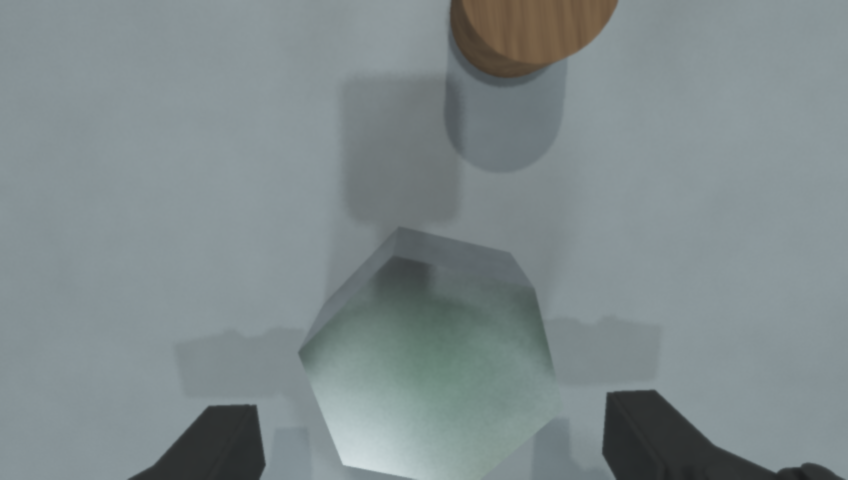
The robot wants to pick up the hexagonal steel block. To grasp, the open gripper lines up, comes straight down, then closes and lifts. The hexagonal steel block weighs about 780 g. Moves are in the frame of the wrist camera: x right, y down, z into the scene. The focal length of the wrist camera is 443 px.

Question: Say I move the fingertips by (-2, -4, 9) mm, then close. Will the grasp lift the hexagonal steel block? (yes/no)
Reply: no

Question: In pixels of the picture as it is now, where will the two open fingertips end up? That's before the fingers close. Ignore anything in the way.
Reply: (265, 400) and (578, 388)
